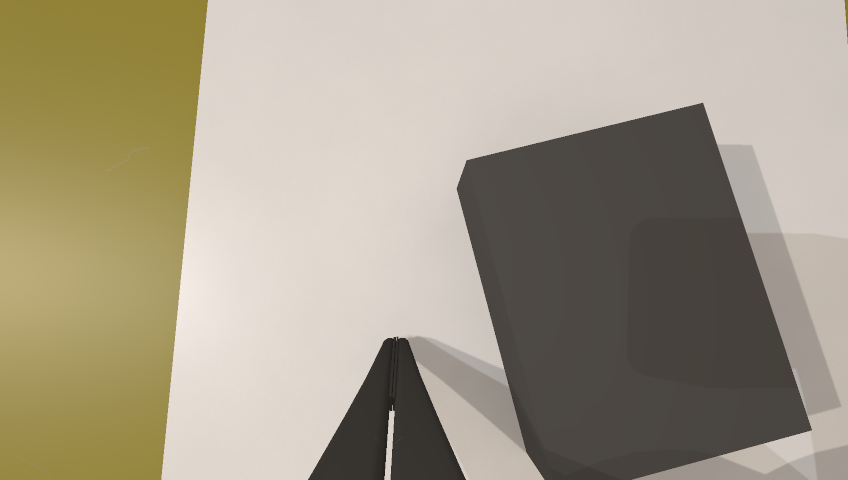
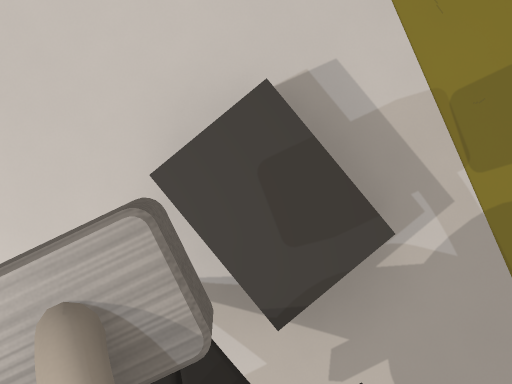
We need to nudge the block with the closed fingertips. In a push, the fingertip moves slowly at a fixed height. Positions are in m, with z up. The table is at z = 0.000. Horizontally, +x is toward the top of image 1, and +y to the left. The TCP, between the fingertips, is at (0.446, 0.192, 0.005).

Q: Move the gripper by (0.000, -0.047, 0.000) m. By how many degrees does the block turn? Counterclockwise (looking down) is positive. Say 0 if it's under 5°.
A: 23
